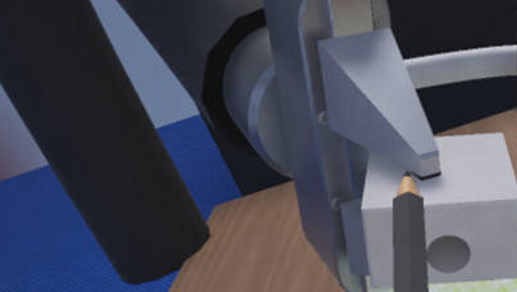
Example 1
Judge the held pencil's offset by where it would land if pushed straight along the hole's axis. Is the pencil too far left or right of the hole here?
left
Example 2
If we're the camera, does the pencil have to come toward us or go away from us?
away from us
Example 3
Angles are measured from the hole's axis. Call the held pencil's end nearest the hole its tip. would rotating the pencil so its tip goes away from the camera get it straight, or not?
yes
